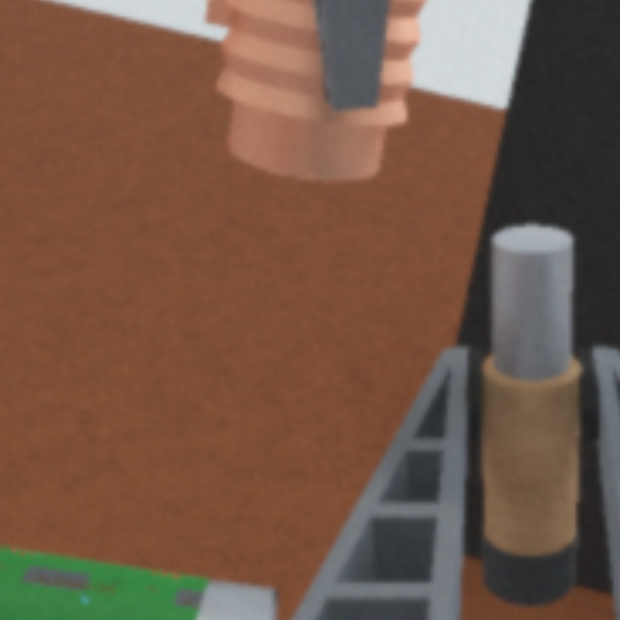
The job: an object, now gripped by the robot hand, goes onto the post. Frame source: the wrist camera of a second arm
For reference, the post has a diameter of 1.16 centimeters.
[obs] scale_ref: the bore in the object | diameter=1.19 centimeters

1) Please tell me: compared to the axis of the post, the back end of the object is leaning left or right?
right
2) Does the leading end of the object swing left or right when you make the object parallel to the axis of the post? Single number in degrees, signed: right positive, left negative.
12
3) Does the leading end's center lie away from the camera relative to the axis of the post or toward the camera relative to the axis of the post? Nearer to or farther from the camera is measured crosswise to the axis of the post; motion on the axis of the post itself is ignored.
away
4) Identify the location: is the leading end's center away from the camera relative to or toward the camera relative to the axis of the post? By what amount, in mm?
6.1 mm away
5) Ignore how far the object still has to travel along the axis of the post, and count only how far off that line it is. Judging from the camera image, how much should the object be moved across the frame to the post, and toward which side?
32.7 mm toward the right
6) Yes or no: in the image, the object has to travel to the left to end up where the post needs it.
No
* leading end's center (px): [303, 159]
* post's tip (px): [532, 239]
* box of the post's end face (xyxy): [493, 226, 572, 252]
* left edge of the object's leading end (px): [228, 146]
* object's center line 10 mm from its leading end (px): [314, 92]
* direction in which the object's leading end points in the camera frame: [-0.20, 0.94, 0.28]
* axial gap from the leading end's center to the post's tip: 10.8 mm
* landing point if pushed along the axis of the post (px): [308, 230]
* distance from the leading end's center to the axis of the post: 33.3 mm
